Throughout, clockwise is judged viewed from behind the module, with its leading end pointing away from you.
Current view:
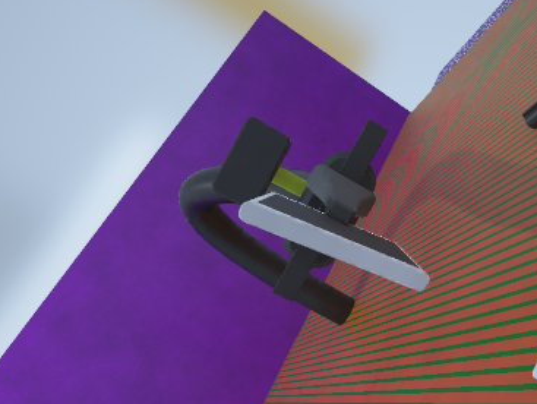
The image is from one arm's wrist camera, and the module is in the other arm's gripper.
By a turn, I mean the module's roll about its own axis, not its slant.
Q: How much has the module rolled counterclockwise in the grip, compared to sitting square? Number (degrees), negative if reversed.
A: -6
